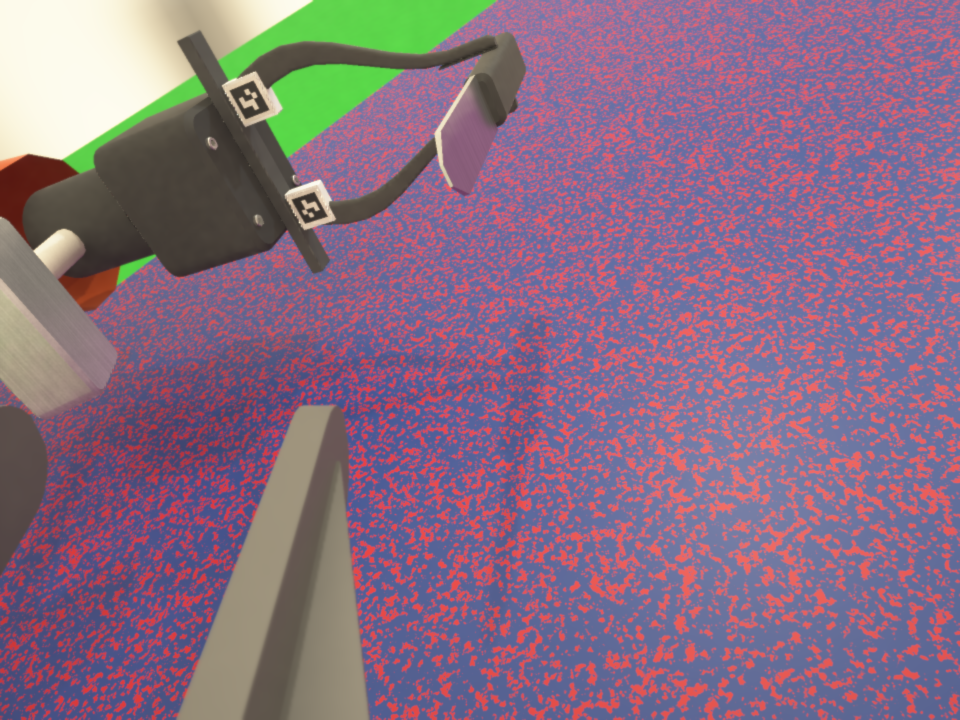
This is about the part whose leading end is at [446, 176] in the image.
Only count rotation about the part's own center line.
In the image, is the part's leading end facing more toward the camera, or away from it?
Toward
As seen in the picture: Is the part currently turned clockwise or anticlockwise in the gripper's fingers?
Anticlockwise
